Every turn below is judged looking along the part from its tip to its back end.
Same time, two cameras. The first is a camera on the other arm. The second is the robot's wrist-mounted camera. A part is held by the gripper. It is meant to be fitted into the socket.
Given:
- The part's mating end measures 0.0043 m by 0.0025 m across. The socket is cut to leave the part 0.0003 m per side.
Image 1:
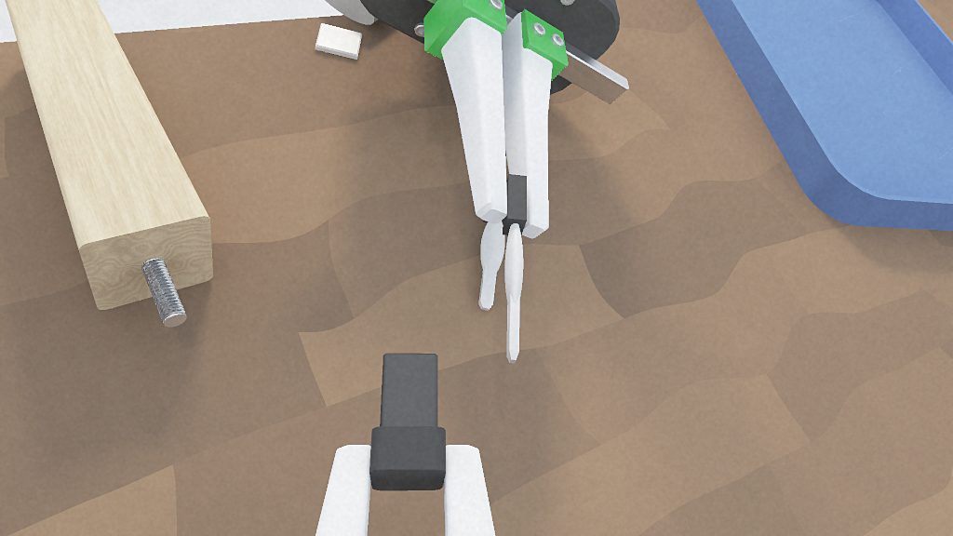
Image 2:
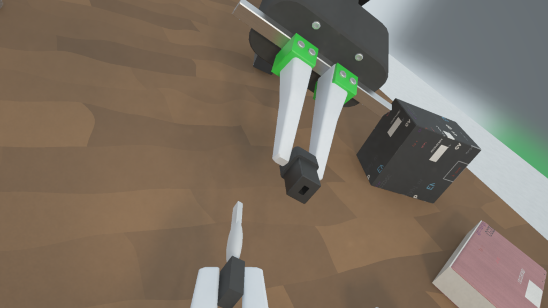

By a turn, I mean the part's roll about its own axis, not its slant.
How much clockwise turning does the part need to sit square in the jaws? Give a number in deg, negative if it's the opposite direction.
29
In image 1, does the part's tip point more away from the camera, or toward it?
toward
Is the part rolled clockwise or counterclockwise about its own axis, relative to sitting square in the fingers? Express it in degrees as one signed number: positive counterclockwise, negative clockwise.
29
